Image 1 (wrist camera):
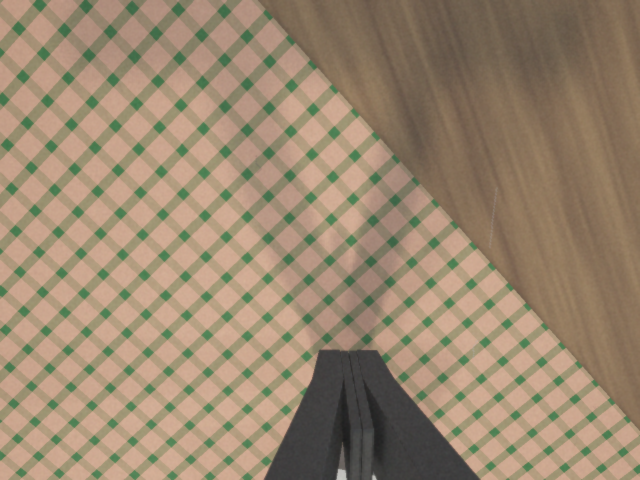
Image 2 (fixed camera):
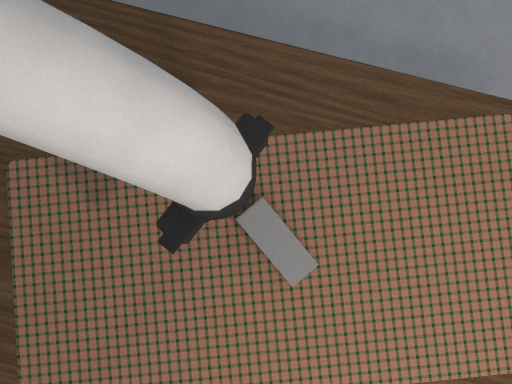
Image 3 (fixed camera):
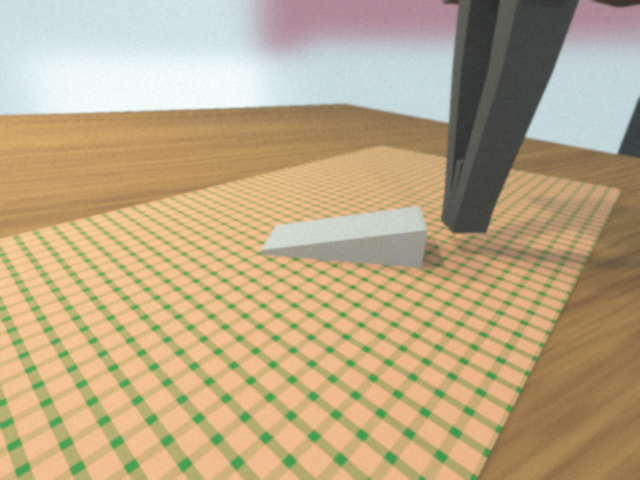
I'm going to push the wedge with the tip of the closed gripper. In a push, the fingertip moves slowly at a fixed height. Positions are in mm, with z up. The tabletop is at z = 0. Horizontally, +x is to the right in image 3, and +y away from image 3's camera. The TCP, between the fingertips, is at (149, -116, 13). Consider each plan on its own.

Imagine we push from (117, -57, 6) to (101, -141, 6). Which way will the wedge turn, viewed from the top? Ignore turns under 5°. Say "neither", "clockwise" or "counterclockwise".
clockwise

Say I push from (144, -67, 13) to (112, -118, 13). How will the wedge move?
It slides, and turns clockwise by about 25° (seen from above).
